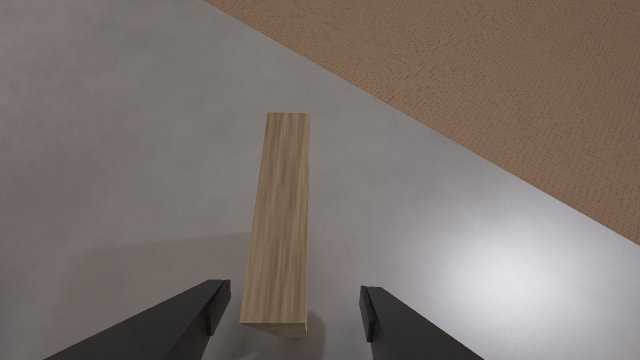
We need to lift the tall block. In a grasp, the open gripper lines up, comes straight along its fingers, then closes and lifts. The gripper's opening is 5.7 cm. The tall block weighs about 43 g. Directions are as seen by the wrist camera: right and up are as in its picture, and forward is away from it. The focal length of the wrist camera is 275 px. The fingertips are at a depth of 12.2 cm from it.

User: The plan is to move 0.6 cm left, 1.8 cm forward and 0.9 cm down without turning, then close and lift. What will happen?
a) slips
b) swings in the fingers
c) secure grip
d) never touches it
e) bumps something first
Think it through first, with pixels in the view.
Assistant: Open fingertips: (230, 292) and (342, 297)
Their height above the table: 0.7 cm
Way in: clear.
The fingers overlap it by 3.1 cm from their tips.
Width at the pads: 1.3 cm
Once gripped, the pads press on it head-on.
Weight: about 43 g
Center of mass: (291, 251)
The pads can hold that.
Answer: c

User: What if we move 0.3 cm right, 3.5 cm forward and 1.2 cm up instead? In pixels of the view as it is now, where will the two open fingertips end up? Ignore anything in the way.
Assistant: (255, 244) and (355, 248)

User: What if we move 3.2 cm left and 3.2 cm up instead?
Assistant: (158, 216) and (287, 222)

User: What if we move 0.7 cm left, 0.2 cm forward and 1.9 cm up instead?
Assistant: (216, 244) and (343, 250)
